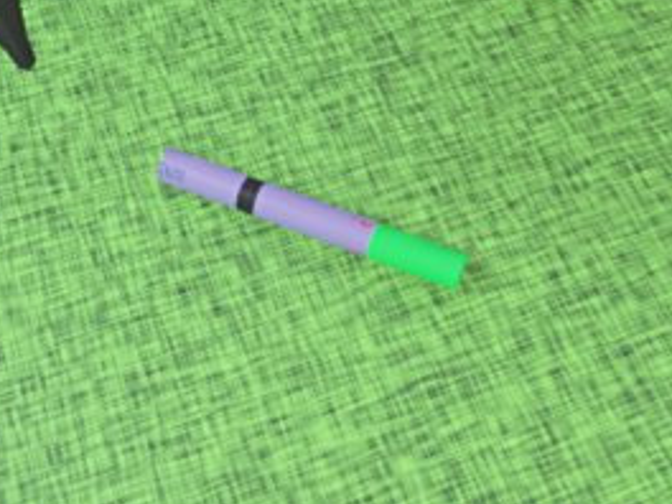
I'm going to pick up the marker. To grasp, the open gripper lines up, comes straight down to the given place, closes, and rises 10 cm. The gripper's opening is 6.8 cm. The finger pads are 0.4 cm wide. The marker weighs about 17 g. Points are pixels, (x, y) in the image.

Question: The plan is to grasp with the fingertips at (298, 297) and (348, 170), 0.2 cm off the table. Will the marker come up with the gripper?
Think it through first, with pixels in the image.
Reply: Way in: clear.
The fingers overlap it by 1.4 cm from their tips.
Width at the pads: 1.5 cm
Once gripped, the pads press on it about 5° from head-on.
Weight: about 17 g
Center of mass: (309, 217), 0.7 cm horizontally from the middle of where it's gripped
The pads can hold that.
Answer: Yes
